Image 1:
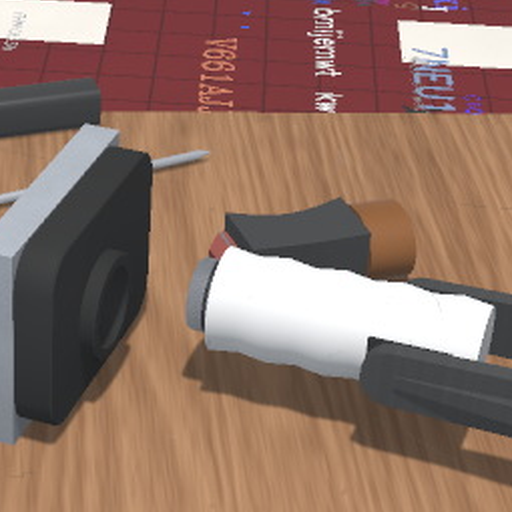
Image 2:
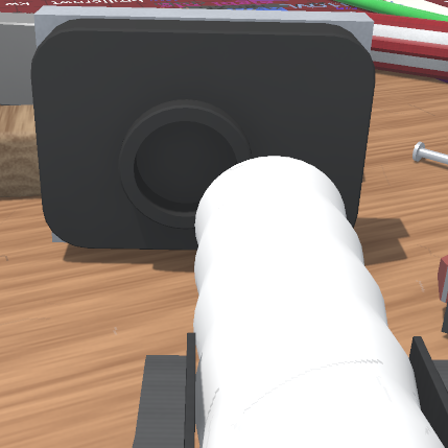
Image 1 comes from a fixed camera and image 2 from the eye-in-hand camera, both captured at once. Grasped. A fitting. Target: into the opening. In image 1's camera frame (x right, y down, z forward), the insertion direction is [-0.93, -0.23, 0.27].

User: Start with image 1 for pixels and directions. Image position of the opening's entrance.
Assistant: [114, 307]
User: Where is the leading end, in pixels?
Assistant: [196, 292]
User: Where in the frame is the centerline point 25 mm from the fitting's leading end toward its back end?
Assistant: [296, 314]
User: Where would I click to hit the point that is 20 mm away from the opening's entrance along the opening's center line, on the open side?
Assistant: [193, 325]
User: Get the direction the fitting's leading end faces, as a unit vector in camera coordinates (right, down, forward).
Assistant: [-0.93, -0.23, 0.27]
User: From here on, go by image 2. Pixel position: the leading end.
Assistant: [267, 209]
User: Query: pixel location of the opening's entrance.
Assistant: [185, 170]
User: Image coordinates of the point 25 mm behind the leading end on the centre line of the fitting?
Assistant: [281, 286]
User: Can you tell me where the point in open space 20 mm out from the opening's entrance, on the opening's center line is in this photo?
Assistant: [183, 216]
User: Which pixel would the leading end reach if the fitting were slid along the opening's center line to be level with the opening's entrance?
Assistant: [260, 173]
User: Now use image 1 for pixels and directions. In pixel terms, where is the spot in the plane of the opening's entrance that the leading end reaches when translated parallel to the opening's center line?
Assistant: [135, 279]
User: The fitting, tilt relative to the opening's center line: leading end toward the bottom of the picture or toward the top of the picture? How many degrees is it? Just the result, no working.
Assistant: 0 deg
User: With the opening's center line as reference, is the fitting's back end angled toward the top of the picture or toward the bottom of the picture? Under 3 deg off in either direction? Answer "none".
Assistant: none
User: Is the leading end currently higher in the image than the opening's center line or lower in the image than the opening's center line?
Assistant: Higher
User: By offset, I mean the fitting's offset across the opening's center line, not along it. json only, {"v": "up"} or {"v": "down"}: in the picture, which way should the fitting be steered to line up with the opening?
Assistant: {"v": "down"}
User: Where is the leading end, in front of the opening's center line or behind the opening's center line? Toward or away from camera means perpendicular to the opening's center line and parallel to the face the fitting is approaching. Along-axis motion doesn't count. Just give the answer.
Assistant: Behind
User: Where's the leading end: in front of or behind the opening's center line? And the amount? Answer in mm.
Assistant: 12.5 mm behind
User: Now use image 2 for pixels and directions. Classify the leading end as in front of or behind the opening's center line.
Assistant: Behind
